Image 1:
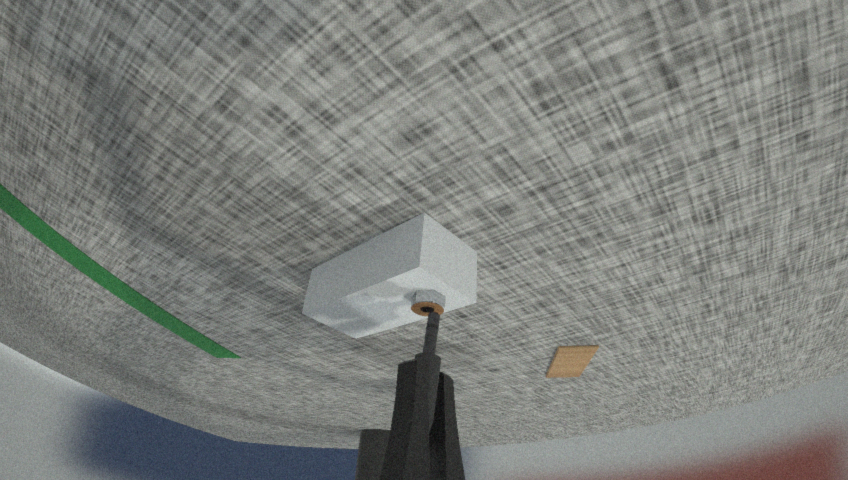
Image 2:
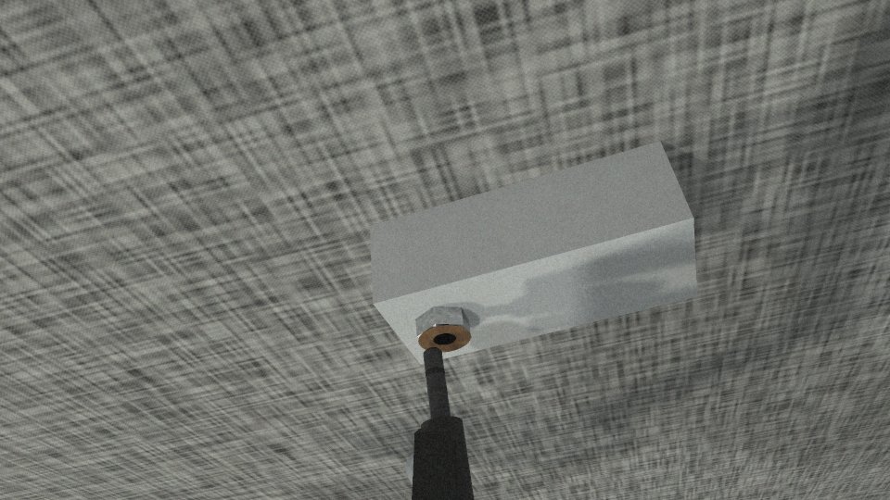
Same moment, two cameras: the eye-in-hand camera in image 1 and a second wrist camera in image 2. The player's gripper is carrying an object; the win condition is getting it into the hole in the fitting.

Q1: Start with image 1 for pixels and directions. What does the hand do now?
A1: Tilt the object's rear end 3° right and 3° away from the camera, pivoting on its leading end. Shift the object 2.1 mm left and 1.4 mm away from the camera. Then guide it straight in.
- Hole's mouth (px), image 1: x=427, y=309
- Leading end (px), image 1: x=434, y=313
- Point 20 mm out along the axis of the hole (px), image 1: x=422, y=374
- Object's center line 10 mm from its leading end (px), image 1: x=429, y=344
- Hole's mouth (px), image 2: x=444, y=339
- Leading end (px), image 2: x=432, y=350
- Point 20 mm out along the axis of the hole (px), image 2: x=456, y=442
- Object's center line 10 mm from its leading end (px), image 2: x=438, y=401
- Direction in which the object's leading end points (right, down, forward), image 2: [-0.12, -0.82, 0.56]
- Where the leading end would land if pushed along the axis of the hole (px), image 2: x=431, y=341
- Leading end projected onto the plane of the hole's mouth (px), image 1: x=434, y=308
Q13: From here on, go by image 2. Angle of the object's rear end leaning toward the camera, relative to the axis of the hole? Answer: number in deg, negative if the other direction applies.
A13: -4
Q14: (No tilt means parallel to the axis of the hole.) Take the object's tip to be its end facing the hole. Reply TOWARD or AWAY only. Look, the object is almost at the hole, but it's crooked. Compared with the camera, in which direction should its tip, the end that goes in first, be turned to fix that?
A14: AWAY
